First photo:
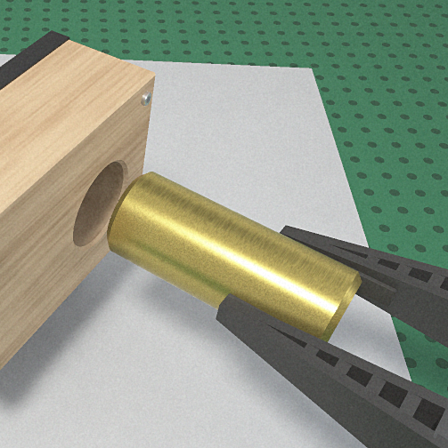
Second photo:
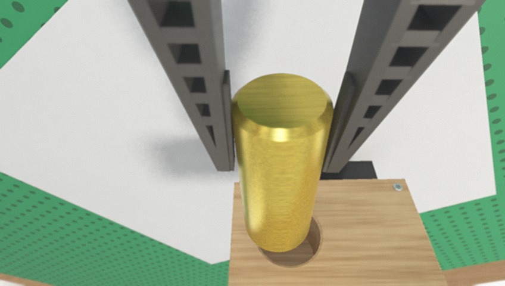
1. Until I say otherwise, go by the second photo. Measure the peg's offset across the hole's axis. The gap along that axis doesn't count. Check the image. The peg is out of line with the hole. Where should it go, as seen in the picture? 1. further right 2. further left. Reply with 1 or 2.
1

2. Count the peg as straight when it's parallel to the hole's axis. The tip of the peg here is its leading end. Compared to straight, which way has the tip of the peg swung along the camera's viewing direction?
Toward the camera

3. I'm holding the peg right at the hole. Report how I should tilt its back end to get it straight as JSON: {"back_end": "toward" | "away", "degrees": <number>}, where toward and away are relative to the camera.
{"back_end": "toward", "degrees": 2}

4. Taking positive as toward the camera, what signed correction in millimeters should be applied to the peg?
+1.0 mm

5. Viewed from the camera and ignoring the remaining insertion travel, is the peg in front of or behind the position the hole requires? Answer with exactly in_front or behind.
behind

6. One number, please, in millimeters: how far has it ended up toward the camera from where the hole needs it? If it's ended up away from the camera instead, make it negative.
-1.0 mm
